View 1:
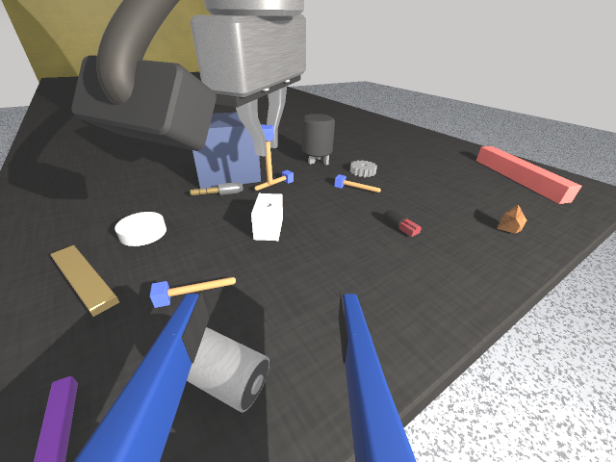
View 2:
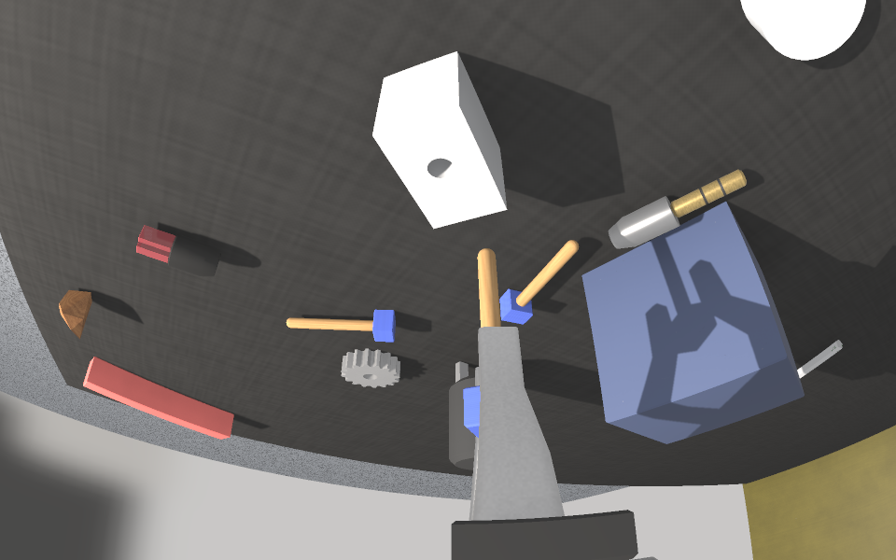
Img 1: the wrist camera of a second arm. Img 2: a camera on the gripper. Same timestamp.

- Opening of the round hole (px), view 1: (267, 204)
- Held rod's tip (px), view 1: (270, 184)
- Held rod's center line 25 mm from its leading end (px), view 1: (268, 159)
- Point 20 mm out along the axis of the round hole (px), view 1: (266, 184)
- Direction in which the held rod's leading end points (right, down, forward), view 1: [-0.01, 0.79, 0.61]
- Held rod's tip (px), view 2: (486, 250)
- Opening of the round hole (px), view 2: (440, 168)
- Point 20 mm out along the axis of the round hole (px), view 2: (439, 228)
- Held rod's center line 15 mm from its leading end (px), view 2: (488, 292)
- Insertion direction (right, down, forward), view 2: [0.00, -0.82, 0.57]
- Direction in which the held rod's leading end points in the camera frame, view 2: [0.00, -0.79, 0.61]
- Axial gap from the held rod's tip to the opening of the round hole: 4.7 mm
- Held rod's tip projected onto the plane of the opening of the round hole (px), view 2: (485, 238)
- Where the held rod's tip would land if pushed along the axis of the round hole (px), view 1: (270, 188)

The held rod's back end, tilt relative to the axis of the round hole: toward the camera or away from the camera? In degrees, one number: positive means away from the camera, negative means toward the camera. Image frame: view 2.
-3

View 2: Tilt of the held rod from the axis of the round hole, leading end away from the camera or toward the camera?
Away

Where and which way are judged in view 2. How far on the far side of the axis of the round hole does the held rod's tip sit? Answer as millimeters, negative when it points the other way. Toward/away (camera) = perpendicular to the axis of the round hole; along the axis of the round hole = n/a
+28.2

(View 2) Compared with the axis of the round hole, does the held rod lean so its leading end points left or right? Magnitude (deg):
0°

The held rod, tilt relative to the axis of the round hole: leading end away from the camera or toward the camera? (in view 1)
Away

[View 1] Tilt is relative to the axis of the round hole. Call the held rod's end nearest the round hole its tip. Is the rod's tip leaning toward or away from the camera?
It's leaning away from the camera.
